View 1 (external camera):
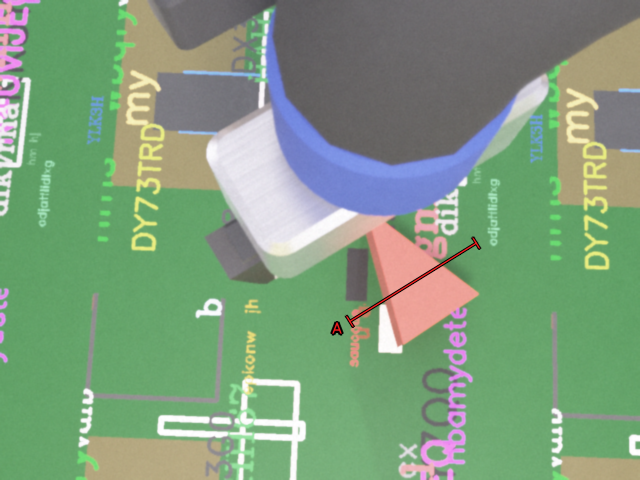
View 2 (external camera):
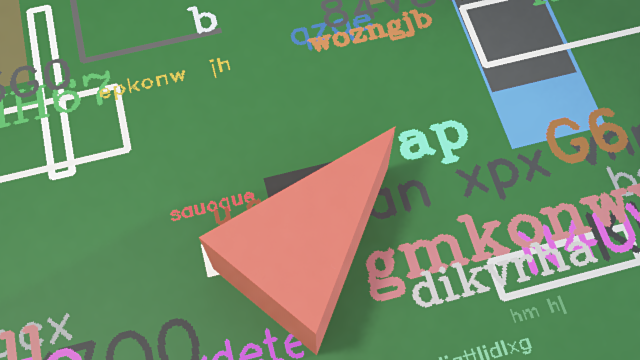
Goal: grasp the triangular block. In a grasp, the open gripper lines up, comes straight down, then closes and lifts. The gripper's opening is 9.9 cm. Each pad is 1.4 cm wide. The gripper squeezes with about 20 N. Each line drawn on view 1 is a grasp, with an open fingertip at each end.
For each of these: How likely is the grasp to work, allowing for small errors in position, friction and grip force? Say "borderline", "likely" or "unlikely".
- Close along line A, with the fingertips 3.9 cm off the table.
likely
